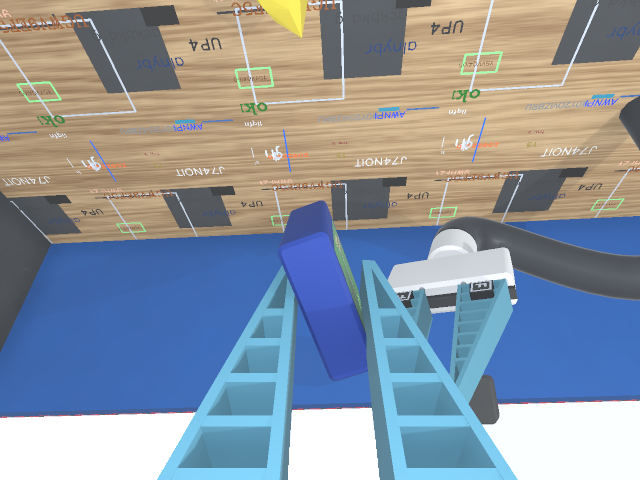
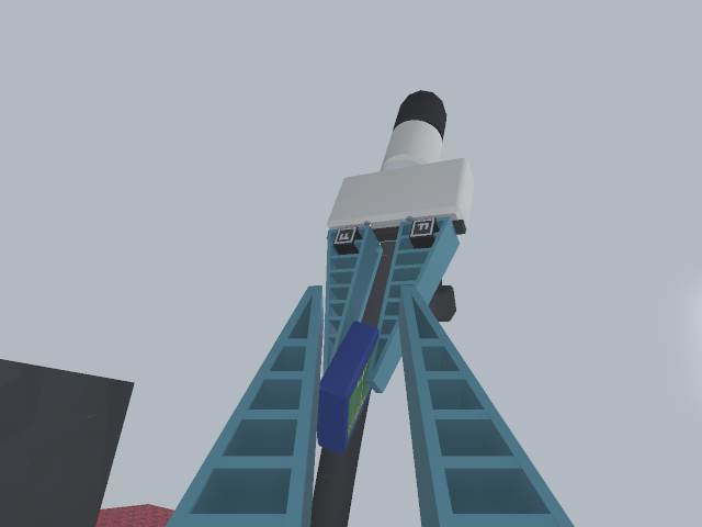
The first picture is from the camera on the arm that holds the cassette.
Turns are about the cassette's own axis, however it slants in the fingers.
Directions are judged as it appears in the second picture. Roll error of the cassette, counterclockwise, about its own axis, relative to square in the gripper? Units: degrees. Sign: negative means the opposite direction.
-20

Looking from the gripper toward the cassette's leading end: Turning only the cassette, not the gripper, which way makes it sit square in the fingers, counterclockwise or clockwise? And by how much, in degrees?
20 degrees clockwise

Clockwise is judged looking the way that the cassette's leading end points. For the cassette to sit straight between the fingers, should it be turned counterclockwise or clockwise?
clockwise
